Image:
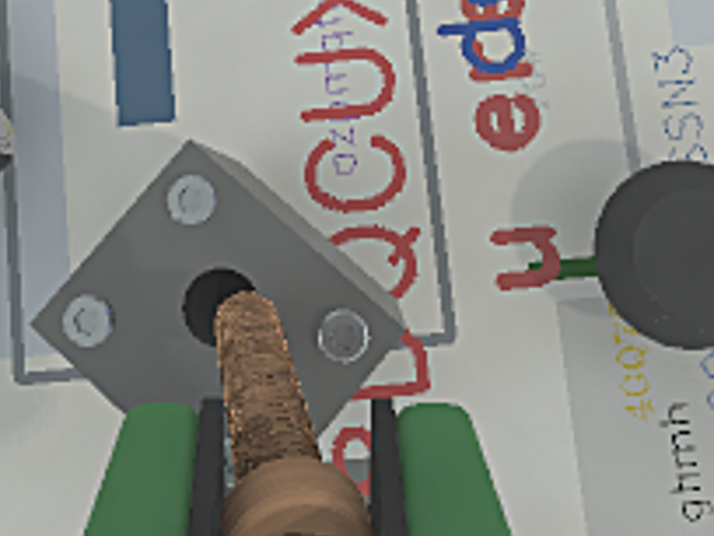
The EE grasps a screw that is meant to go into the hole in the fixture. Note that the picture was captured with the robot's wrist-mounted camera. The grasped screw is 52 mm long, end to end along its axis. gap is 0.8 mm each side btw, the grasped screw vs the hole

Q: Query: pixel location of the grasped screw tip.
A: [246, 323]
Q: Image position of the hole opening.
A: [220, 307]
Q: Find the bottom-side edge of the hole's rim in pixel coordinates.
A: [220, 347]
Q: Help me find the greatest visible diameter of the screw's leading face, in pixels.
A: 65 px
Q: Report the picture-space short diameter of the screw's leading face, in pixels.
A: 62 px
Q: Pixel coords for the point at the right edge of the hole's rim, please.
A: [259, 307]
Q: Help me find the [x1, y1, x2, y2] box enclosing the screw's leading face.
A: [214, 291, 278, 354]
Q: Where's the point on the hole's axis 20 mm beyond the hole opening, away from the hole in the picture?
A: [197, 320]
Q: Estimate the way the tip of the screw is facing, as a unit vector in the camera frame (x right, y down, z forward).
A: [-0.13, -0.09, 0.99]
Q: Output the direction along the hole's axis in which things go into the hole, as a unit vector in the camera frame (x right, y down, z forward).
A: [0.06, 0.19, 0.98]
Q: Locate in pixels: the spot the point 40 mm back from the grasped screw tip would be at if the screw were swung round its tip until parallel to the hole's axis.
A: [196, 363]
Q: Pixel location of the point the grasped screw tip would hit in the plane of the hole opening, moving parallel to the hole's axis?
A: [251, 319]
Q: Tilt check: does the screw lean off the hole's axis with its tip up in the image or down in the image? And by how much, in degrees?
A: up, 16 degrees
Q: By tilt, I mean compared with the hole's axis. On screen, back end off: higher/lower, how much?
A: Lower, 16°
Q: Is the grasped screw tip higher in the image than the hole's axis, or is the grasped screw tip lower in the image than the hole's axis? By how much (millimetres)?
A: lower, 1 mm
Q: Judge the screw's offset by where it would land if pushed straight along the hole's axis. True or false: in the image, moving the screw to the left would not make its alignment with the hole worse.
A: True
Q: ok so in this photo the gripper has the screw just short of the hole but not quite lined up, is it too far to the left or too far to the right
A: too far to the right
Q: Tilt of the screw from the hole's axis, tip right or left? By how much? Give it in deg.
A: left, 11 degrees
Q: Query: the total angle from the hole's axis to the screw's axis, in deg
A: 19 degrees
